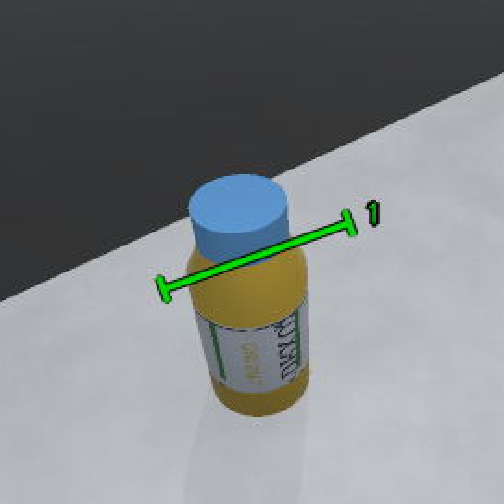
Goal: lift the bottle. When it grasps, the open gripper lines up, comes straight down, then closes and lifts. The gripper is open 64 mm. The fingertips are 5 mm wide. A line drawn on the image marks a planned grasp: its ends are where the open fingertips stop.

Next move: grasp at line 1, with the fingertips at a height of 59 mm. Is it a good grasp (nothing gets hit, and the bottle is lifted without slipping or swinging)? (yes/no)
yes
